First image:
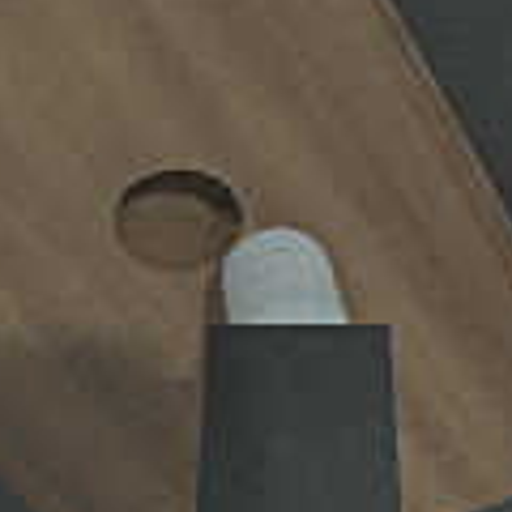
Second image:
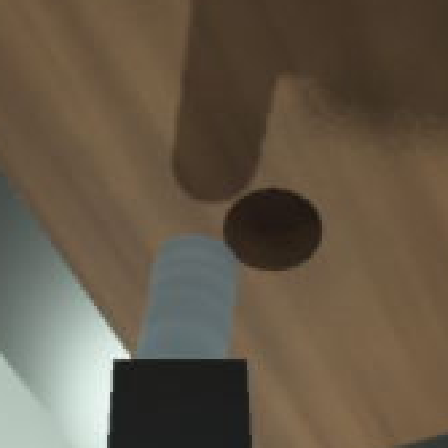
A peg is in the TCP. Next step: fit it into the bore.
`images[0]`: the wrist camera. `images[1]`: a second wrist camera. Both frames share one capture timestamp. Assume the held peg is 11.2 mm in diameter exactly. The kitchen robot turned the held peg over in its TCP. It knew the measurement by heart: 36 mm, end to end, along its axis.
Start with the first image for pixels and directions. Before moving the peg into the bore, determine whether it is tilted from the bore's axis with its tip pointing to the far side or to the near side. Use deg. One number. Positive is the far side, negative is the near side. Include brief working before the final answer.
If it were straight, the peg would be seen about 39° from end-on
It's seen about 30° from end-on
Its back end leans 39 - 30 = 9° to the near side, so its tip points to the far side
Answer: 9

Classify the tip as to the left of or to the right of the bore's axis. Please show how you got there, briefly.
Tip at (276, 277), bore at (178, 221)
Gap along the axis ≈ 9.5 mm
Pushed straight in, it lands at (270, 221)
Its miss has a component of 91.9 px right
Scale that way ≈ 9.4 px/mm
Offset = 91.9 / 9.4 = 9.8 mm
Answer: right

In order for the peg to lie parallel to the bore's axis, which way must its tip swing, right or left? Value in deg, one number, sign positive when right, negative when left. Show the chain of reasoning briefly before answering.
Tip at (276, 277)
10 mm back along its center line: (289, 327)
If it were straight, that would be at (283, 342)
The difference has a component of 6.1 px right
At about 10.34 px/mm, that's 6.1 / 10.34 = 0.6 mm
Its back end leans asin(0.6 / 10) = 3° that way, so its tip points left
Answer: 3

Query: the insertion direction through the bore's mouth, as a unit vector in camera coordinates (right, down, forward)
[-0.08, -0.70, 0.71]

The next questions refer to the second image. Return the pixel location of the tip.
(196, 265)

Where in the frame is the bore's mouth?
(272, 231)

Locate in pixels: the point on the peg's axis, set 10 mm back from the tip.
(187, 322)

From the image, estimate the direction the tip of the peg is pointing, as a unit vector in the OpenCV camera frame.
[0.13, -0.81, 0.57]

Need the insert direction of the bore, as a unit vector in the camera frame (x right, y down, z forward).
[0.08, -0.70, 0.71]

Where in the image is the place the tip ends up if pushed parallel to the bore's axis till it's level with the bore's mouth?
(201, 224)

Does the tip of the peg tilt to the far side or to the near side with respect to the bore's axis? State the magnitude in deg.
near side, 10°
